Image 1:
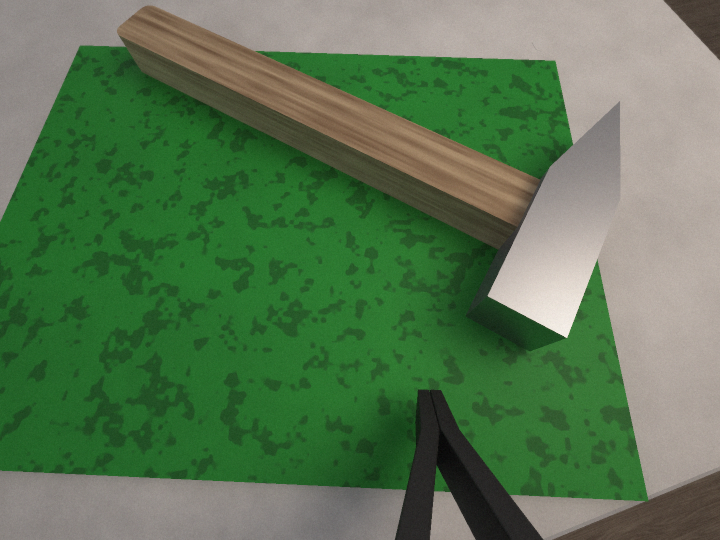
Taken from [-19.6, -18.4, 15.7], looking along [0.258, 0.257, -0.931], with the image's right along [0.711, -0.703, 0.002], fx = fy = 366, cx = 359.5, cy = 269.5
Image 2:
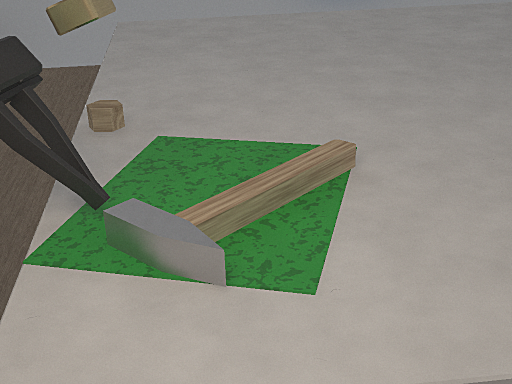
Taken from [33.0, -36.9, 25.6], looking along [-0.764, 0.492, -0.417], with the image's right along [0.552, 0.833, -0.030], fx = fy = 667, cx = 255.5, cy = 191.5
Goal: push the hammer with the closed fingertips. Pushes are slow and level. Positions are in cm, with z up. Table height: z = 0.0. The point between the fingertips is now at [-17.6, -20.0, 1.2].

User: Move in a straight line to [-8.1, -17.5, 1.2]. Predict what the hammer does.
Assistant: It slides along with almost no turn.

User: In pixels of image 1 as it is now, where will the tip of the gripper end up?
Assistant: [525, 208]
